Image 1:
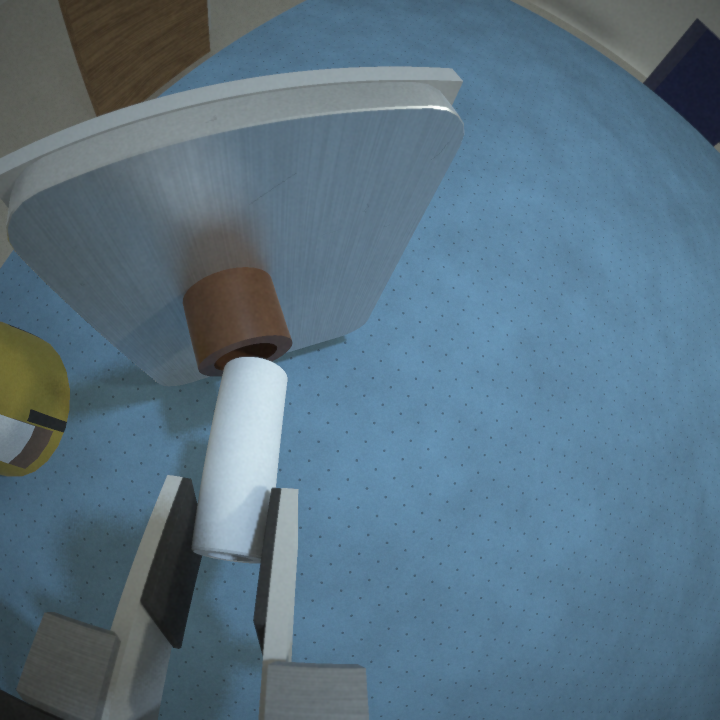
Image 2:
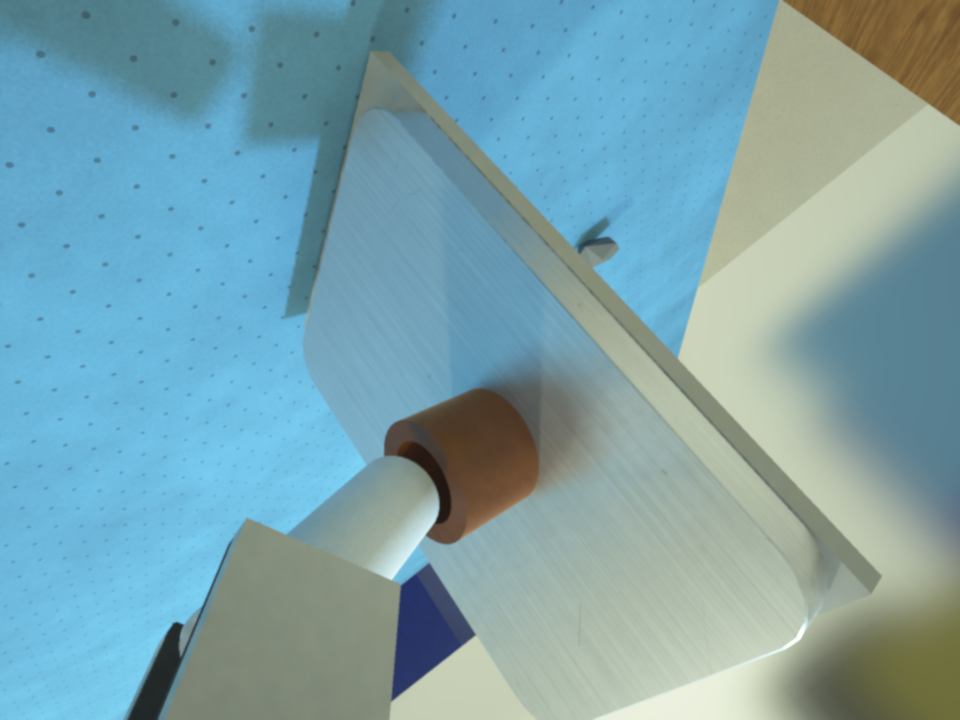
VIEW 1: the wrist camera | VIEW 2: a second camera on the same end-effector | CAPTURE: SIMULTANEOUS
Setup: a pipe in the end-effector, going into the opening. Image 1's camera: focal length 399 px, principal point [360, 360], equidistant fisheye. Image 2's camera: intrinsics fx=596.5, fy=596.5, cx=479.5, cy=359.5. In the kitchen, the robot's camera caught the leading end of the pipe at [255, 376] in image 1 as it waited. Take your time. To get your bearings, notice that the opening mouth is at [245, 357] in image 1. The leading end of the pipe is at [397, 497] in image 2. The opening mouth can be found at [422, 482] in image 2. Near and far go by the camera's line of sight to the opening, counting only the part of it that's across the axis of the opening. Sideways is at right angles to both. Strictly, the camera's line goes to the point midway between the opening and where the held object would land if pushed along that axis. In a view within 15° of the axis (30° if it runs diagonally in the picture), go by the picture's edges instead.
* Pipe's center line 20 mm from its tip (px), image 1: [243, 448]
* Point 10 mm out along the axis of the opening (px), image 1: [257, 393]
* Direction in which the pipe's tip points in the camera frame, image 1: [0.00, -0.81, 0.59]
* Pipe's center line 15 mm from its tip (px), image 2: [359, 538]
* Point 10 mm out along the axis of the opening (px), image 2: [379, 505]
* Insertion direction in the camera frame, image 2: [0.73, -0.28, 0.62]
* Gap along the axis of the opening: 5.6 mm
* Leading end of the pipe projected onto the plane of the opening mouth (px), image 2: [420, 484]
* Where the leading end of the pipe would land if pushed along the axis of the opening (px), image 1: [249, 356]
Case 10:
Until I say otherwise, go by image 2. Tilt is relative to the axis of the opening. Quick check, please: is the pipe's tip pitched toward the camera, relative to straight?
No
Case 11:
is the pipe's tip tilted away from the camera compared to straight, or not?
yes
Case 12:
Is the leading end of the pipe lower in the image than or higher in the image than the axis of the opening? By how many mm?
0.3 mm lower
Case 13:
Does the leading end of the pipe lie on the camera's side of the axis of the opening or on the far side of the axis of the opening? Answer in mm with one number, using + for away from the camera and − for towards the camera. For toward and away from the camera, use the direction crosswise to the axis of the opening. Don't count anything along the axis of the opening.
0.9
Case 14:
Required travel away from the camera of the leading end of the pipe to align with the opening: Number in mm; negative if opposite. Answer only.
-0.9
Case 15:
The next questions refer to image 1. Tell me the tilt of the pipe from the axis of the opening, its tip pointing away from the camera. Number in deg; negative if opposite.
20.5
